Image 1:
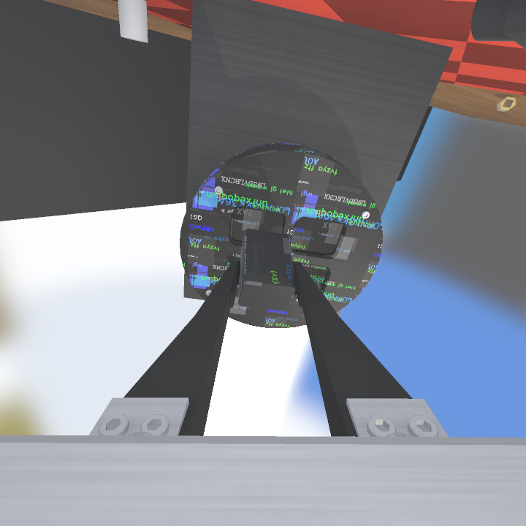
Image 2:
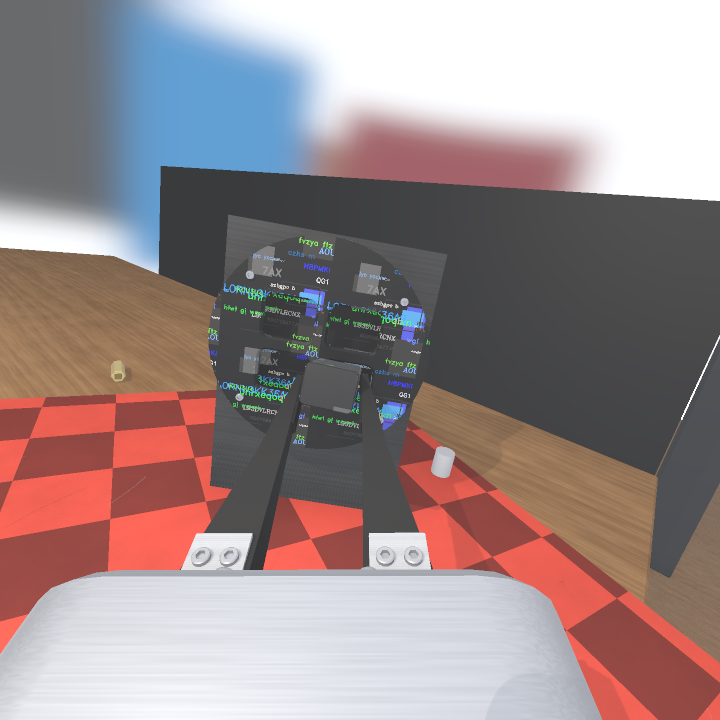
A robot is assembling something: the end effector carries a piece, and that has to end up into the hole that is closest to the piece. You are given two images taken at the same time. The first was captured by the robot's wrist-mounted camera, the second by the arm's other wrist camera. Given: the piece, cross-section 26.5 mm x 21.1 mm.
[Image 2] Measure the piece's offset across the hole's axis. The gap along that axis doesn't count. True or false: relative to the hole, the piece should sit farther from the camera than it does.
True
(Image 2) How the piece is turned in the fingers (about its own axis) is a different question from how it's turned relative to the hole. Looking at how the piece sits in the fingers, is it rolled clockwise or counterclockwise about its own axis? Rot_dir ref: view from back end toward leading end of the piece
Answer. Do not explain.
Clockwise
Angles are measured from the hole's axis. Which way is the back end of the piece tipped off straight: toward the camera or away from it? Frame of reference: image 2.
The back end is tipped toward the camera.
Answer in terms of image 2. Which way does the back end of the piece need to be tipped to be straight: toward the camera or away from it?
The back end needs to be tipped away from the camera.
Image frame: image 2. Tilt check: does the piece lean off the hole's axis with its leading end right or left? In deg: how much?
3 deg right
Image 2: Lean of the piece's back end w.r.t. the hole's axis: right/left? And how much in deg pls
3 deg left
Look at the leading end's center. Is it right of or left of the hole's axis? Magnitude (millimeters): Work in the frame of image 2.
5.6 mm left
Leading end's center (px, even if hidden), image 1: (264,244)
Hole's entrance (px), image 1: (256,228)
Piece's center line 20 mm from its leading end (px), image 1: (265,268)
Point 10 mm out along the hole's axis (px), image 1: (256,236)
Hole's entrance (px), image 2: (345,382)
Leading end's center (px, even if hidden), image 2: (336,379)
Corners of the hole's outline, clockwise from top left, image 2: (323,359), (373,367), (366,405), (317,397)
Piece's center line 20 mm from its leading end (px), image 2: (333,383)
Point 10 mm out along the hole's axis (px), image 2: (344,388)
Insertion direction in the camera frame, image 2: [0.01, -0.29, 0.96]
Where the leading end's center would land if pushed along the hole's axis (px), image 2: (337,374)
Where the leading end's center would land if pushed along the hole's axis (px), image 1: (264,237)
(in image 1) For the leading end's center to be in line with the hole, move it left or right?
Left
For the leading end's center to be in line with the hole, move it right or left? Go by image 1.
Left
